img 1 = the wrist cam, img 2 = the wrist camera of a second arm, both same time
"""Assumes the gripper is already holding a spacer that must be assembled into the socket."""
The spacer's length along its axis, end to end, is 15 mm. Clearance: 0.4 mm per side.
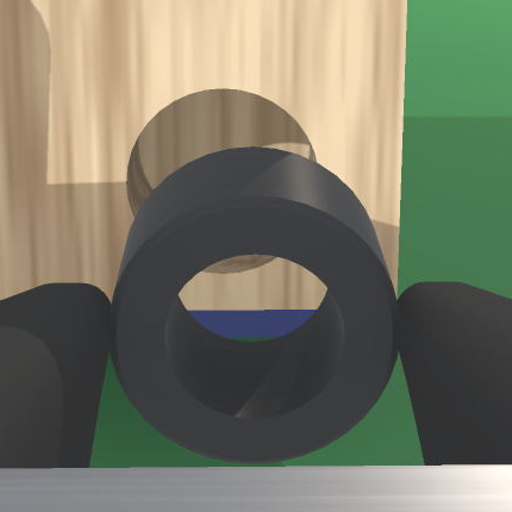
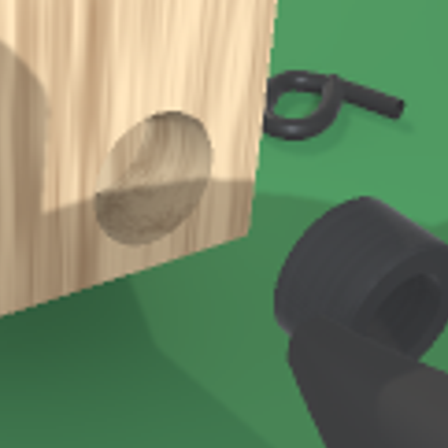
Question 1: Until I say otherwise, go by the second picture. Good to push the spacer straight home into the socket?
Not yet. Shift the spacer 0.50 cm down in the image. Then push it straight in.
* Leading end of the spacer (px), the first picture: [252, 270]
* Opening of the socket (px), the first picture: [223, 183]
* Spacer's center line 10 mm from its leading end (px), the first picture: [253, 314]
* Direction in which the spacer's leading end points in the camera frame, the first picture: [-0.02, -0.28, 0.96]
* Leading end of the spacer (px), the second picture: [336, 269]
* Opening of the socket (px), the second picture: [154, 180]
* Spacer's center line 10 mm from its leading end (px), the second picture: [380, 302]
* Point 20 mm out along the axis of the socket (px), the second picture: [225, 230]
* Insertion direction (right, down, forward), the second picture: [-0.57, -0.53, 0.63]
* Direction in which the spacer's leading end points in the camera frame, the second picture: [-0.57, -0.55, 0.61]
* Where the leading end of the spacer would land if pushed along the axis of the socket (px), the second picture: [170, 156]
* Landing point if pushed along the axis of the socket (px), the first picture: [247, 155]
